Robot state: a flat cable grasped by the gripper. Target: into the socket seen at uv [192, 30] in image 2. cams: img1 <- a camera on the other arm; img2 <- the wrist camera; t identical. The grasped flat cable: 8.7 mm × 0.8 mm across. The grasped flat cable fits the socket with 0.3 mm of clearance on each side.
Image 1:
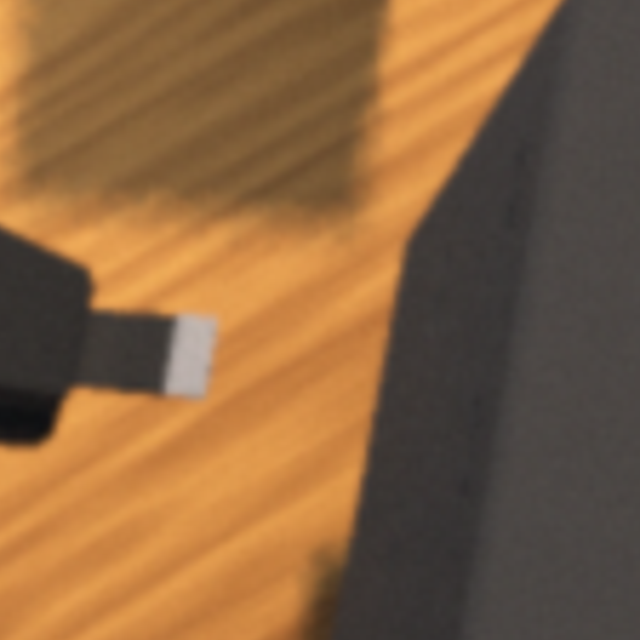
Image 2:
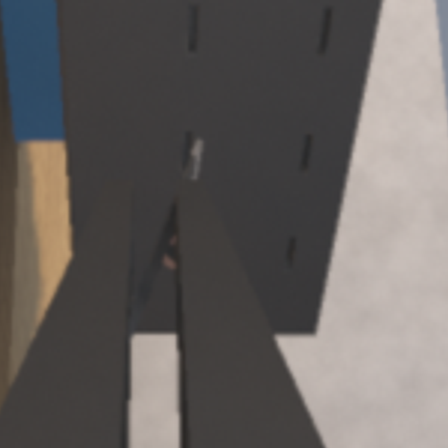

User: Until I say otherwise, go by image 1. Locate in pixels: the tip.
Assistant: (211, 358)

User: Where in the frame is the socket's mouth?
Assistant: (440, 295)

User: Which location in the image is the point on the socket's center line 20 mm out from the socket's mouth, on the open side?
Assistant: (247, 250)

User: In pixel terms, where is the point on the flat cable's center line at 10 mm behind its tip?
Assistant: (113, 350)

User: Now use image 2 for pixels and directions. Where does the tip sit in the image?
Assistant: (197, 160)

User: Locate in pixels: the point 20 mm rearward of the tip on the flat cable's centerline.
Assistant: (163, 242)

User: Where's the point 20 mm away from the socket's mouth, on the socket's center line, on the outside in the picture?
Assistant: (198, 88)

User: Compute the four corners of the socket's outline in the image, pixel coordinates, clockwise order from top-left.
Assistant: (190, 6), (197, 6), (195, 53), (188, 53)

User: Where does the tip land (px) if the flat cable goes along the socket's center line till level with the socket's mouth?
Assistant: (191, 92)

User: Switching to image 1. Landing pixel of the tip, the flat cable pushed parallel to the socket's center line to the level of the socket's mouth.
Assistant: (420, 408)

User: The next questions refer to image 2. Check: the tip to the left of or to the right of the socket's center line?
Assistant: left

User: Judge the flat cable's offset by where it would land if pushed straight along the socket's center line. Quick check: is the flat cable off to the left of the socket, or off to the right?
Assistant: It's off to the left.

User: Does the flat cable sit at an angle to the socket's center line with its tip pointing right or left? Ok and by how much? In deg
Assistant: right, 17°

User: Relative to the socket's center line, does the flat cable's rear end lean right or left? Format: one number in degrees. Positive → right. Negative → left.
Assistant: -17

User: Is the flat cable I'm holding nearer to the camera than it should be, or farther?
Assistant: It's farther than it should be.

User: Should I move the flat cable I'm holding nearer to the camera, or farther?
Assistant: I should move it nearer.

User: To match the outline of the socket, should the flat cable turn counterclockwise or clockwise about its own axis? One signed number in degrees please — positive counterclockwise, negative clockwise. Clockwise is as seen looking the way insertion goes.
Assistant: +4

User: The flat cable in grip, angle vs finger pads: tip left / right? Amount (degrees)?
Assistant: right, 17°

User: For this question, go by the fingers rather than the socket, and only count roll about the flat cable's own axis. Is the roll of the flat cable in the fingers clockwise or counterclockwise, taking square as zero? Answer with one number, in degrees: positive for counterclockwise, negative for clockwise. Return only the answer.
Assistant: -5

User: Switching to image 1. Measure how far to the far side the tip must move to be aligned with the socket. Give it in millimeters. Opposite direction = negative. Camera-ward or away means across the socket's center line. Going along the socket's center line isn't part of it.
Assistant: +6.2

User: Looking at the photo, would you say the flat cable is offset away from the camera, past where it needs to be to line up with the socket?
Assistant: No
